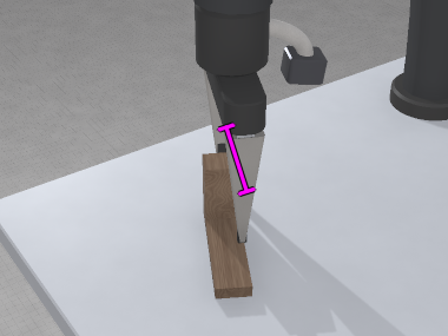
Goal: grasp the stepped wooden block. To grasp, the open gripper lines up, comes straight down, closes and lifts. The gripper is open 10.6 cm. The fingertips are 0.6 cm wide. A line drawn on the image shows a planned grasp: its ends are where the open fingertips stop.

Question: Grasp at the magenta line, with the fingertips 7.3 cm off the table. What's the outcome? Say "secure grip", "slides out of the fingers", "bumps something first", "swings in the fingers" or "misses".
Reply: misses
